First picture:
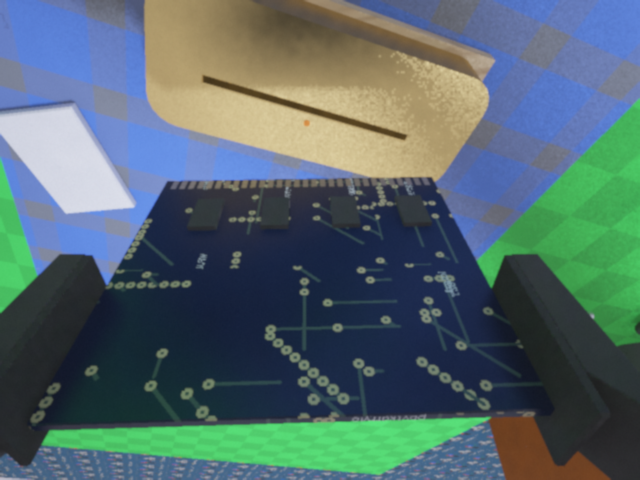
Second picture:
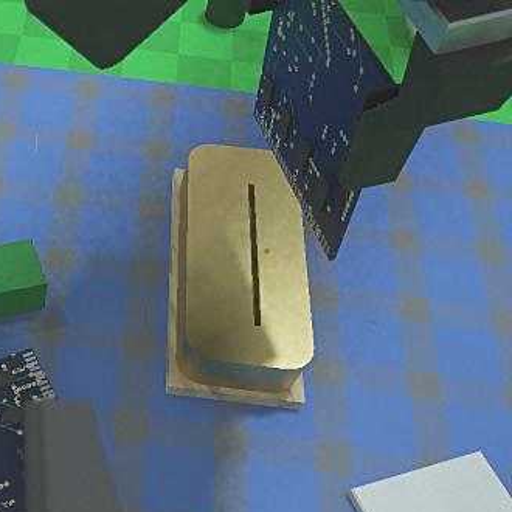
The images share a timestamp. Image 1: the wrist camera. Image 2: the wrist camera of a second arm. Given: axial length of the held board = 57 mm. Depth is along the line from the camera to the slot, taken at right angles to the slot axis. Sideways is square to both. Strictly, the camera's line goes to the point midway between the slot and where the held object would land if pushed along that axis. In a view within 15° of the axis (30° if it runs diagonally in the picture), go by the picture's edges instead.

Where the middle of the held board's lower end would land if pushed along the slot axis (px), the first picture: (304, 111)
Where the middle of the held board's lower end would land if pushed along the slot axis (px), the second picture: (257, 253)
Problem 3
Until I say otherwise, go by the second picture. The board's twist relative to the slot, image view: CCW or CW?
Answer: CCW
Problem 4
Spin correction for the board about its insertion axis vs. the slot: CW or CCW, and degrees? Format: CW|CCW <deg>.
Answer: CW 17.4
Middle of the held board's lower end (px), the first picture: (300, 181)
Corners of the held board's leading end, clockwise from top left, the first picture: (172, 180), (427, 176), (426, 182), (173, 186)
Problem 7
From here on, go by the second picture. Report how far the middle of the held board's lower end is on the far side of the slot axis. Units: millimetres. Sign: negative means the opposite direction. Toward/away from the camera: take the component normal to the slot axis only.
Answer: -1.2
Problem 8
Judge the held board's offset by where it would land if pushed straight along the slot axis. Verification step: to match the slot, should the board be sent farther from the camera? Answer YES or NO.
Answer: YES
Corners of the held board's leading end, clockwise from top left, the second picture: (254, 117), (259, 116), (333, 257), (327, 258)
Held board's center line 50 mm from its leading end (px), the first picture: (296, 366)
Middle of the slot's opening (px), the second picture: (254, 249)
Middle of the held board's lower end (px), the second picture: (291, 182)
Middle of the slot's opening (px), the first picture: (310, 110)
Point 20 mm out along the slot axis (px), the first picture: (309, 148)
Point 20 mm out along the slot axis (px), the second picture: (273, 209)
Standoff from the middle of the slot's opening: 33.3 mm
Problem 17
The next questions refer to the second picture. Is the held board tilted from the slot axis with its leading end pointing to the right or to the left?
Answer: Right
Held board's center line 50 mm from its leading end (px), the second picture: (330, 32)
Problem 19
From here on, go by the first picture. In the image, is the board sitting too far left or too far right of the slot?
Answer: Left
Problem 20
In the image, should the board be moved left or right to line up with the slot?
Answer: Right
